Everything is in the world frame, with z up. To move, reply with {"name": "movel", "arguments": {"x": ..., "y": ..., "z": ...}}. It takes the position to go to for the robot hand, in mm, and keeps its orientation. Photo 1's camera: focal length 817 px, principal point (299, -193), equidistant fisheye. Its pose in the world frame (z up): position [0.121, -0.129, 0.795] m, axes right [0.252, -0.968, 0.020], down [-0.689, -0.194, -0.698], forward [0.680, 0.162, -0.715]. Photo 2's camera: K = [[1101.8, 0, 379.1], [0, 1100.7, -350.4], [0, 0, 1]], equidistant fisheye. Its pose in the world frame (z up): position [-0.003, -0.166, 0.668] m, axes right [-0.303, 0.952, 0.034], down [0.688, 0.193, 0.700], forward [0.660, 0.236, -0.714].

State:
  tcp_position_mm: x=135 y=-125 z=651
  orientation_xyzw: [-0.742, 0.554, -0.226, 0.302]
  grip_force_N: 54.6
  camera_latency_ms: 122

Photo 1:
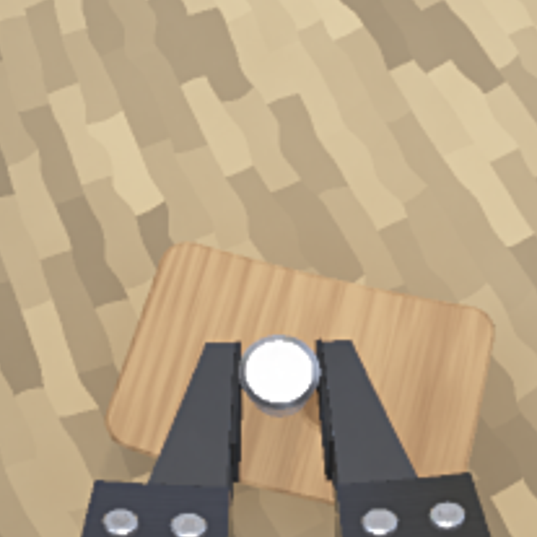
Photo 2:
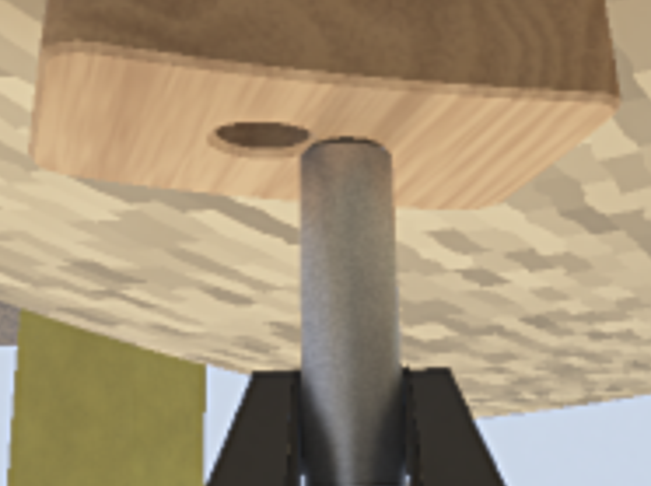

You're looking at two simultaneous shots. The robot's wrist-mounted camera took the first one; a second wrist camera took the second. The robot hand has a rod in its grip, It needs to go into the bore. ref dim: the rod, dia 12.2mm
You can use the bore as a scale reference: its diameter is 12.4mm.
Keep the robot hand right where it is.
{"name": "movel", "arguments": {"x": 135, "y": -125, "z": 651}}

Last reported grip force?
54.6 N
